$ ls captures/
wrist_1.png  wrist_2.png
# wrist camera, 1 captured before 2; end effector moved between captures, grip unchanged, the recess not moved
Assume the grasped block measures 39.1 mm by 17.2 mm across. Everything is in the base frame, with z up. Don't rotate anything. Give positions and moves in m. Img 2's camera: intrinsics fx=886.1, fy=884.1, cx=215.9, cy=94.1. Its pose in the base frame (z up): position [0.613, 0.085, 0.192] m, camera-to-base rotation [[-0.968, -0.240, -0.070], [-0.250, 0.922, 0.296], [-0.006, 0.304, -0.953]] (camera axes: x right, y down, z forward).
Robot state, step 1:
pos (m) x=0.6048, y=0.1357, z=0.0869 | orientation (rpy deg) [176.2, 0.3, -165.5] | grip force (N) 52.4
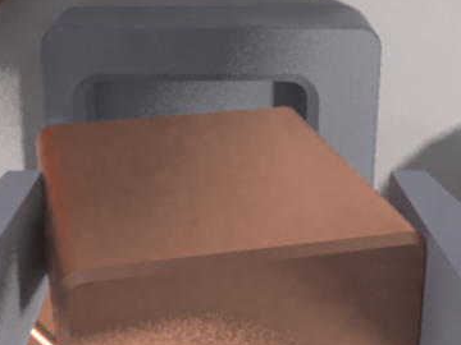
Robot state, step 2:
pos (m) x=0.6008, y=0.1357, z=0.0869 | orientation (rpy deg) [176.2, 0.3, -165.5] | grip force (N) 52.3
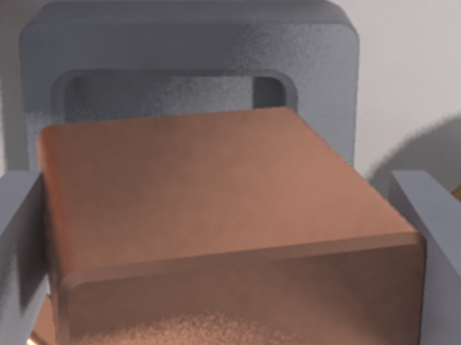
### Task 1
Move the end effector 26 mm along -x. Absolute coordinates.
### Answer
x=0.5748, y=0.1357, z=0.0869
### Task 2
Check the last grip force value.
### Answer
52.3 N
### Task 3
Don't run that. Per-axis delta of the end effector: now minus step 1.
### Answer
x=-0.0040, y=0.0000, z=0.0000
